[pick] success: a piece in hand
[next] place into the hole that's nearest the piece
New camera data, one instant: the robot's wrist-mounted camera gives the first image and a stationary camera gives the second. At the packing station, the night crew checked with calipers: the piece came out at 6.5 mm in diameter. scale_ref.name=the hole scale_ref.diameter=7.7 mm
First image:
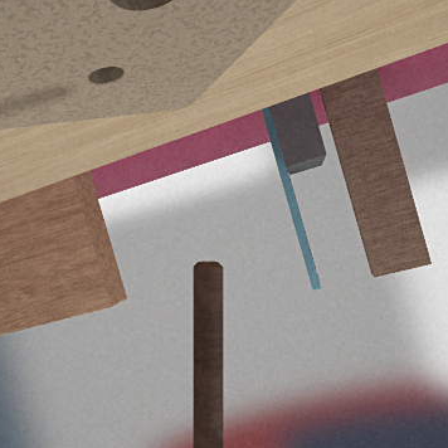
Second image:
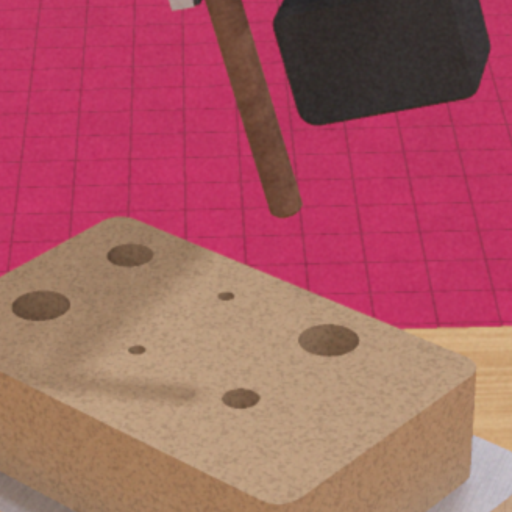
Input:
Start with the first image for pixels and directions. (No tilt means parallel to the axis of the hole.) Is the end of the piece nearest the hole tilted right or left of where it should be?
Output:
right

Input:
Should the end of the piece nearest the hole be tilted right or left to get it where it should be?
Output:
left

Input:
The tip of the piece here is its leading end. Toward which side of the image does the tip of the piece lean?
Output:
Right

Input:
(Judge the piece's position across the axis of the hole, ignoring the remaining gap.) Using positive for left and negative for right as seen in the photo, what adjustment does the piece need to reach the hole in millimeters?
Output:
+9.8 mm

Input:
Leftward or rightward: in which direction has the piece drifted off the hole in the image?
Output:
Rightward
